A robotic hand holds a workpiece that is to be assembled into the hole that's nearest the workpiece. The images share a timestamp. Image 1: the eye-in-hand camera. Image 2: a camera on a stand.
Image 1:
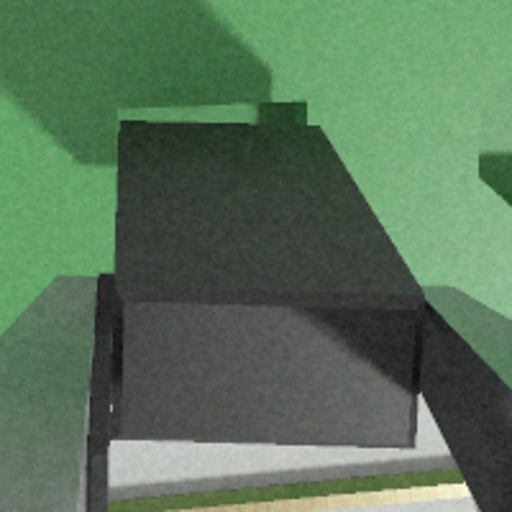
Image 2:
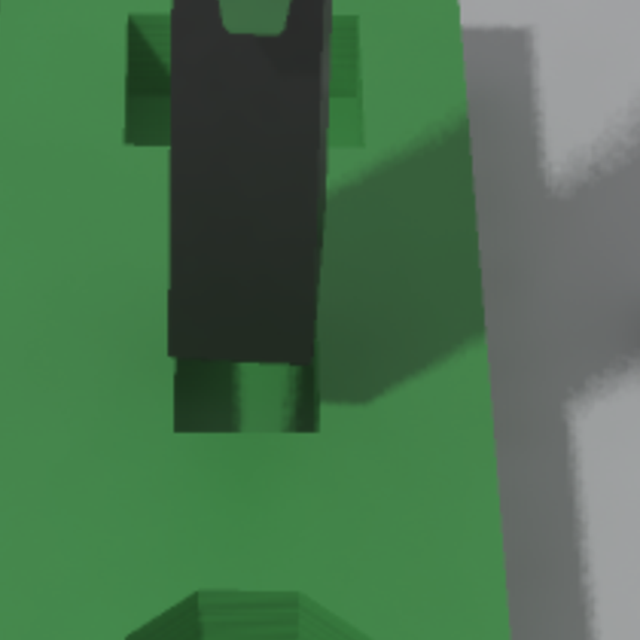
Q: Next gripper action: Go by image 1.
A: Turn the workpiece 3.9° anticlockwise, as seen from its tail end. Then guide it straight in.
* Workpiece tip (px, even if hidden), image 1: (216, 171)
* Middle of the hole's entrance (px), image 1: (212, 154)
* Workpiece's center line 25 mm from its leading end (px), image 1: (230, 227)
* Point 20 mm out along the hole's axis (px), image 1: (222, 193)
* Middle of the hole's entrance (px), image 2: (246, 349)
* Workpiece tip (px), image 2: (248, 287)
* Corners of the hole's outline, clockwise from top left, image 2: (175, 269), (315, 271), (320, 433), (173, 432)
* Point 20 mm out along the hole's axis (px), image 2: (249, 219)
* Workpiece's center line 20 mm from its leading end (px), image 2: (251, 154)
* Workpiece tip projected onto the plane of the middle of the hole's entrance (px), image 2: (247, 349)
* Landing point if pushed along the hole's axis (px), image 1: (212, 154)
